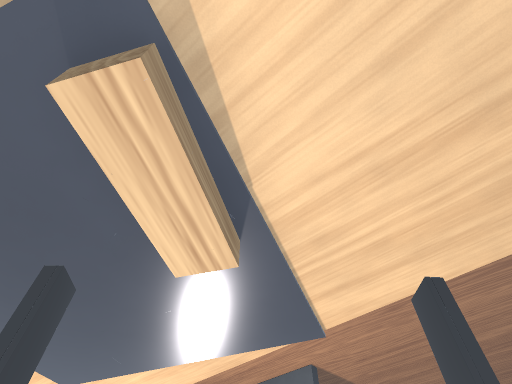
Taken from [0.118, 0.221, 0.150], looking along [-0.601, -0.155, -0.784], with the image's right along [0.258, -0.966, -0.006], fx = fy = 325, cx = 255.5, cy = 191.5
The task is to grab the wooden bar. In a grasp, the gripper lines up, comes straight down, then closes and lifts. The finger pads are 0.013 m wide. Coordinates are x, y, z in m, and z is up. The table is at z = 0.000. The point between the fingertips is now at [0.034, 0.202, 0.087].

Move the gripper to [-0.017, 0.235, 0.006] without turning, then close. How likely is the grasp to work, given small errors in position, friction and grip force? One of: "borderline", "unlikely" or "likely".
likely
